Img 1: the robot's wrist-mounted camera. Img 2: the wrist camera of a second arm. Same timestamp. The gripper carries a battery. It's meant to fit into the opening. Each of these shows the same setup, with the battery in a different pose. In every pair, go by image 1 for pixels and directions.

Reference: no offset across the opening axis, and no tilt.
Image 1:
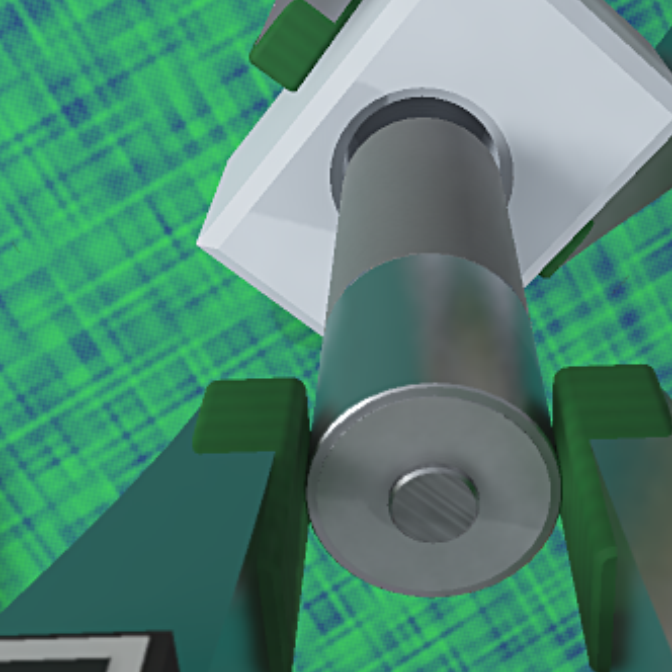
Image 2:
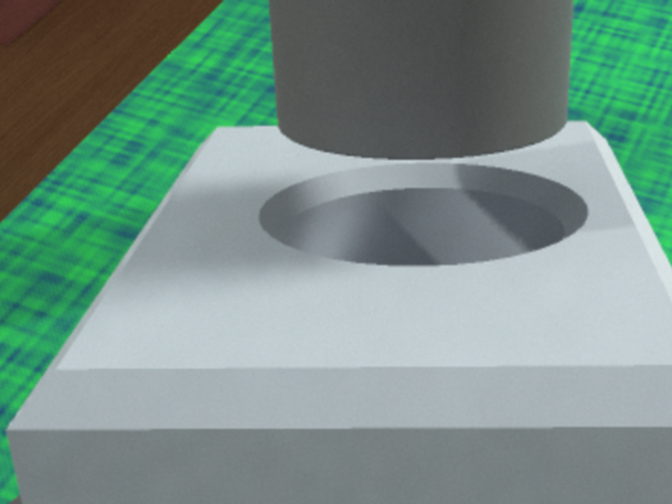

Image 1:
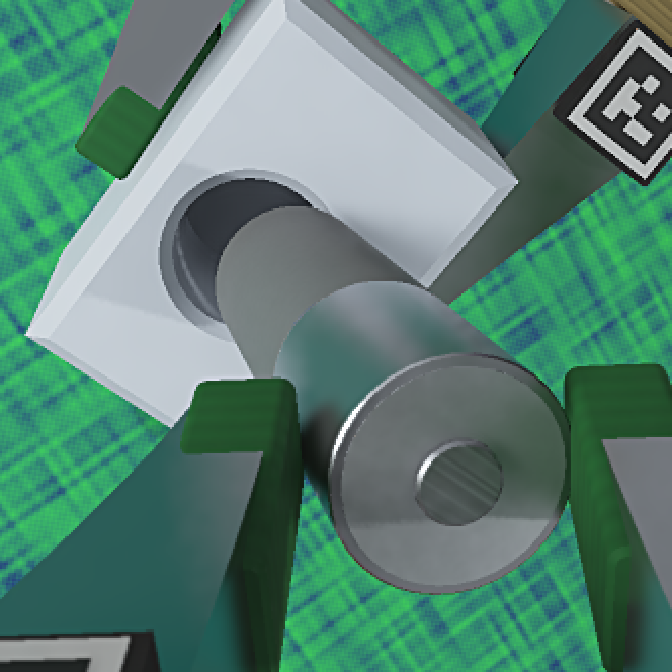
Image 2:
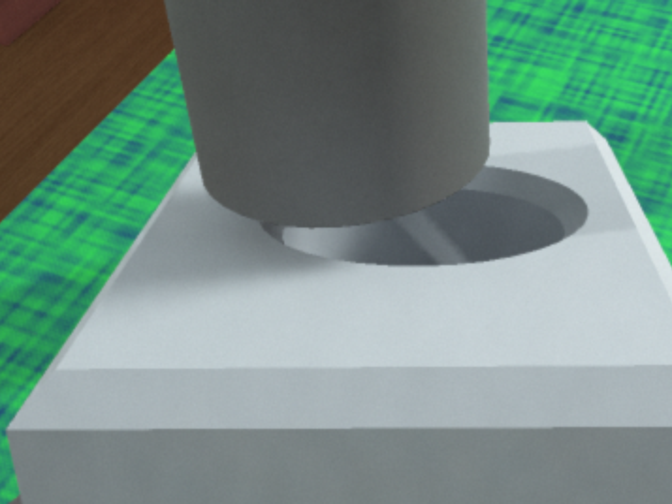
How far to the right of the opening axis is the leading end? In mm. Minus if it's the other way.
+5
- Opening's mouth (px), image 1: (252, 259)
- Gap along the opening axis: 4 mm

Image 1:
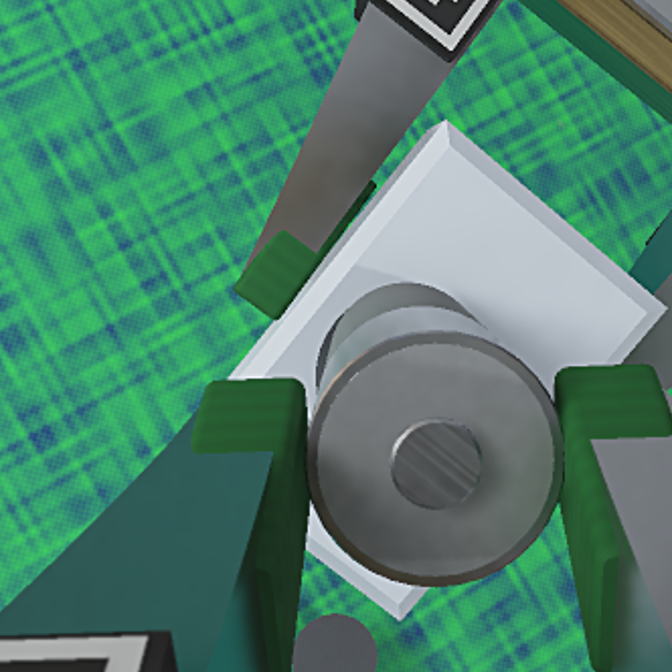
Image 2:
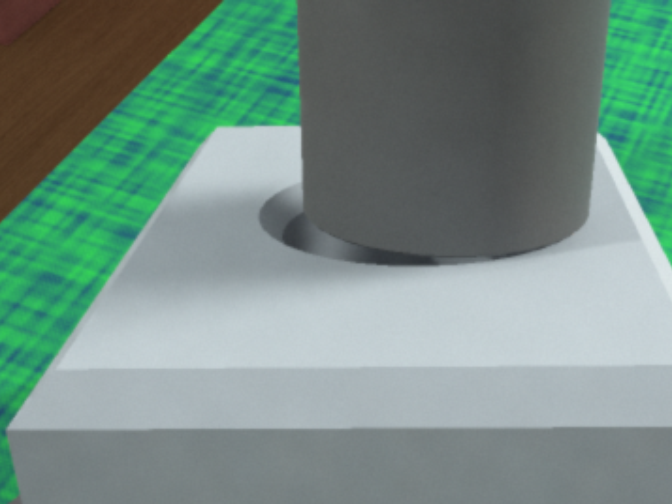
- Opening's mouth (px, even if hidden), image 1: (406, 377)
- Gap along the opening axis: 0 mm

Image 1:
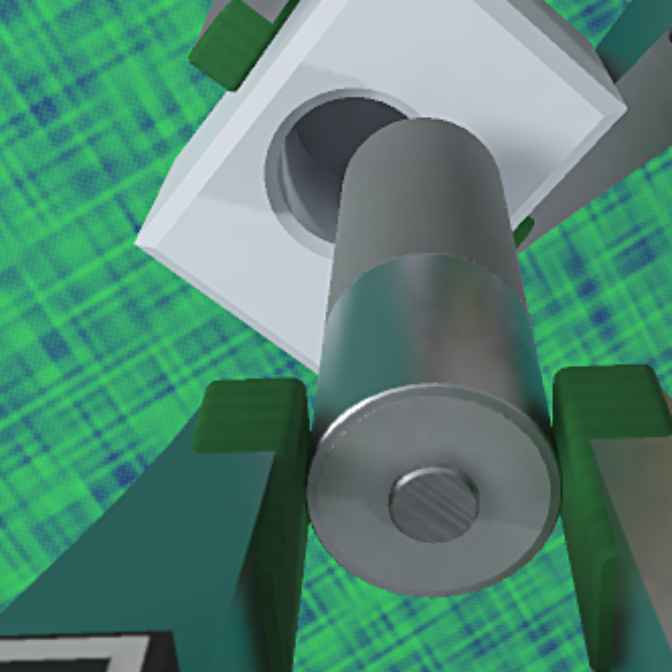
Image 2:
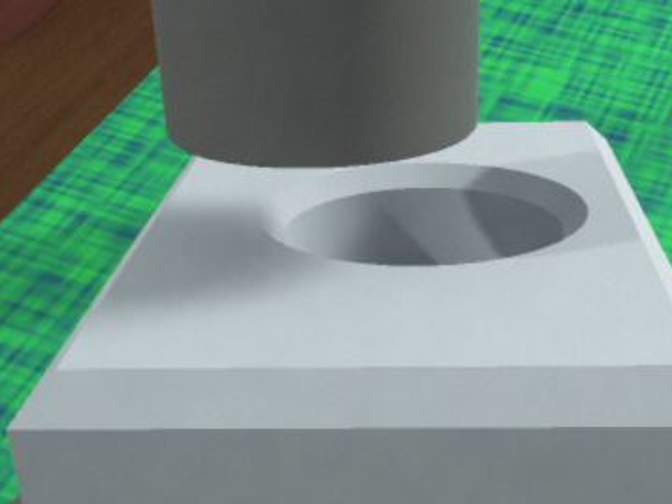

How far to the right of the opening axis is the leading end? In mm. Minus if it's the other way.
+9
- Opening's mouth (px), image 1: (355, 178)
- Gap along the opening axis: 8 mm

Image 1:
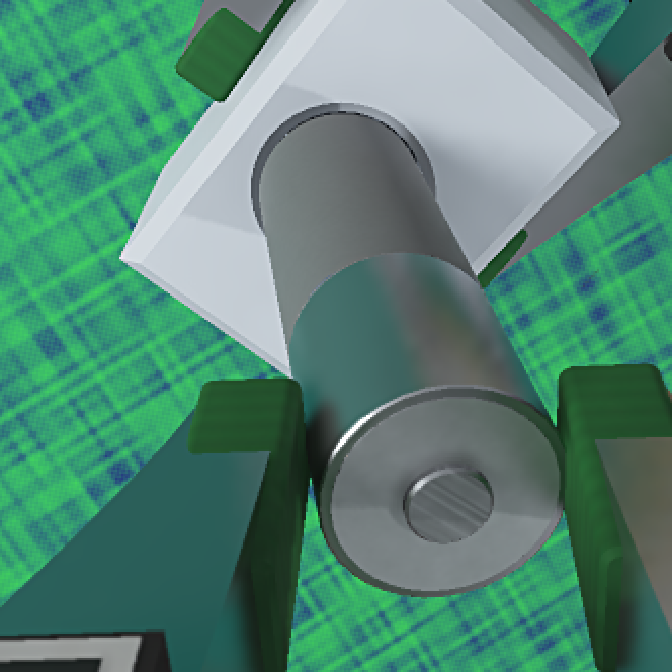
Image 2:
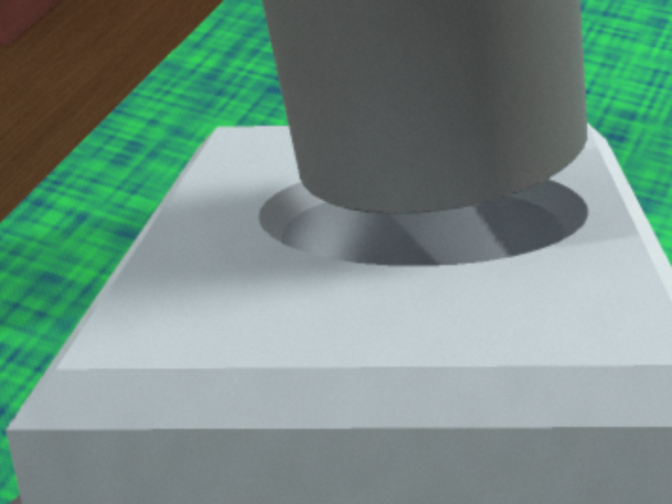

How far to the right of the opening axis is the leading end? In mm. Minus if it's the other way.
-1
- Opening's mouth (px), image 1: (343, 194)
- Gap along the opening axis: 4 mm

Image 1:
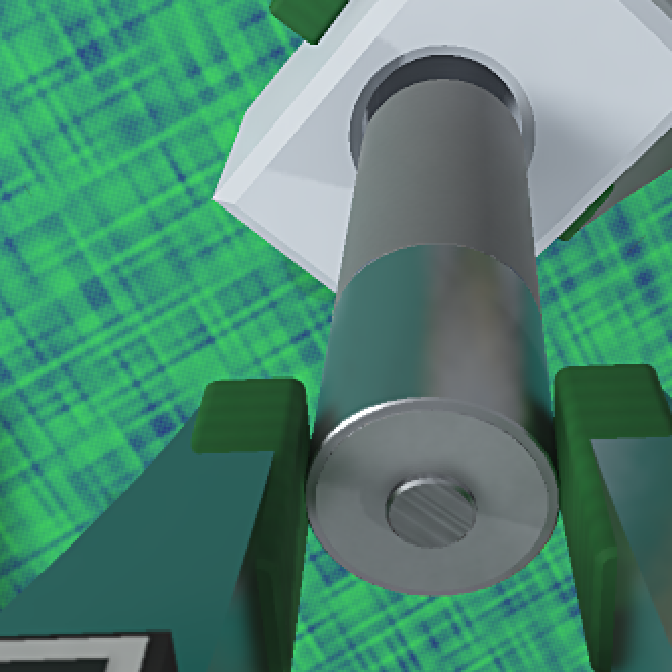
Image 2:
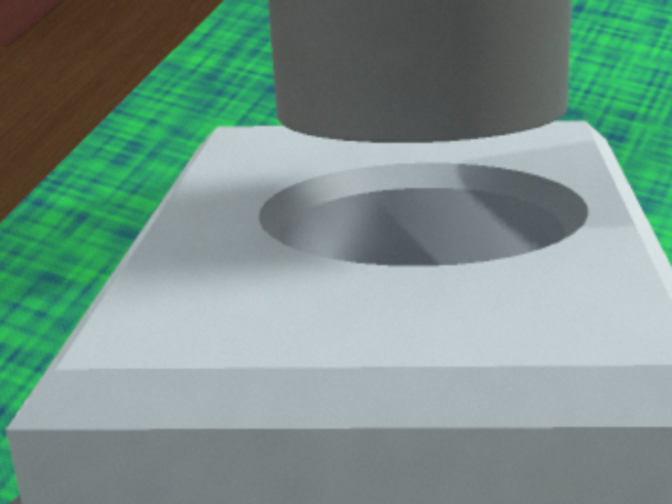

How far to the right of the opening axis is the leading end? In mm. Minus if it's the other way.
0
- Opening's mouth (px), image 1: (442, 138)
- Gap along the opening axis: 7 mm
